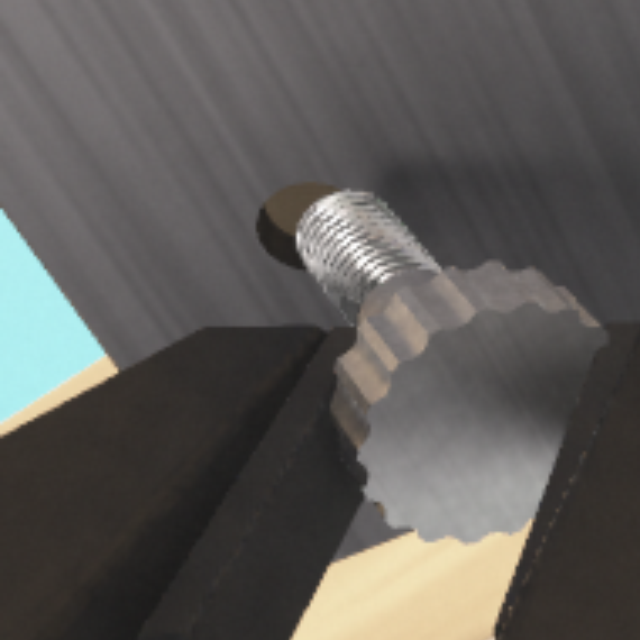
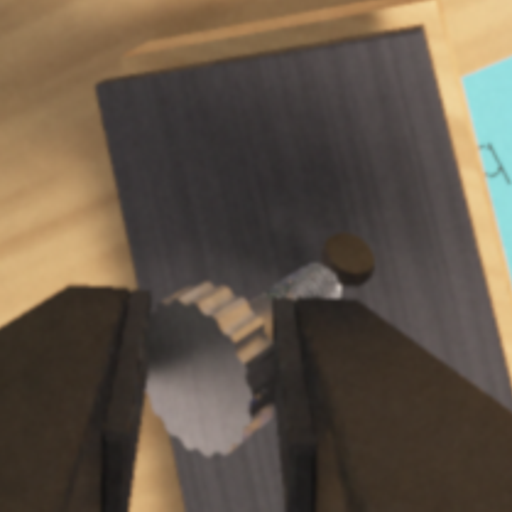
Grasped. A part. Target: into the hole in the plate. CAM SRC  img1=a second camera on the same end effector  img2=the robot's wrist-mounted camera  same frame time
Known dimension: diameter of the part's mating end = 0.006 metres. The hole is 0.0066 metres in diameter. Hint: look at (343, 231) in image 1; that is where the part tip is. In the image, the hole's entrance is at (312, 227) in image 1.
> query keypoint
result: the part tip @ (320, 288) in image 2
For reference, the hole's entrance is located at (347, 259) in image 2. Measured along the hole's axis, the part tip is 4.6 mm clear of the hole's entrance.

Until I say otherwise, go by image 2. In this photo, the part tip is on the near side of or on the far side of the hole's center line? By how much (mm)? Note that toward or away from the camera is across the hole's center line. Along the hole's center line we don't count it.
Far side, 2.5 mm
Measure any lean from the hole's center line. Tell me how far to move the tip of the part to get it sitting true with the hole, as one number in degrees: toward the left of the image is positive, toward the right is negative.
20°
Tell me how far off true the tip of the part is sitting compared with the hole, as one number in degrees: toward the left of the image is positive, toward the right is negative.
-20°
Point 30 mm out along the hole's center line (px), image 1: (265, 519)
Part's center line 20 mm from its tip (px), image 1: (464, 381)
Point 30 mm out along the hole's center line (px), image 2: (304, 395)
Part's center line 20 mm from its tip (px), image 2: (221, 355)
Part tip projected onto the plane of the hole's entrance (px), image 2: (326, 271)
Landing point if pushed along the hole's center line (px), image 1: (348, 196)
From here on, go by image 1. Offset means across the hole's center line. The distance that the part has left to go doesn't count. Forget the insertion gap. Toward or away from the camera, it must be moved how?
Away from the camera
